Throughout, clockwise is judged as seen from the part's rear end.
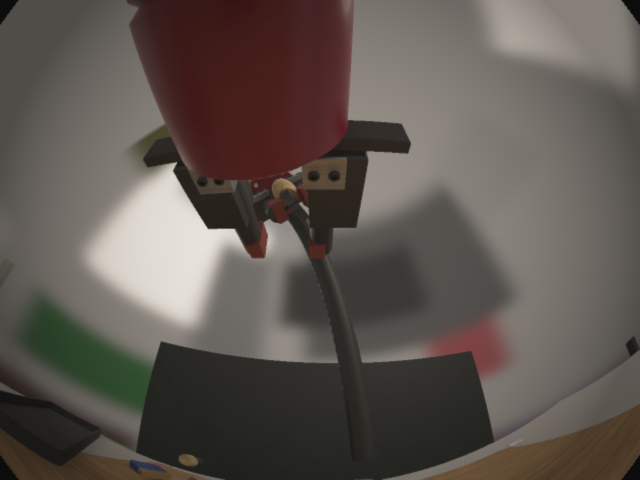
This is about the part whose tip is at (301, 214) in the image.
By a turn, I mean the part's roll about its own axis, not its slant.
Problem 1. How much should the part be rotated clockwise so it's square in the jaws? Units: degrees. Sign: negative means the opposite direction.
-16

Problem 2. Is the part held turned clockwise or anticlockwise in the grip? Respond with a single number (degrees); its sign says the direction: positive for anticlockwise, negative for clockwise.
-16
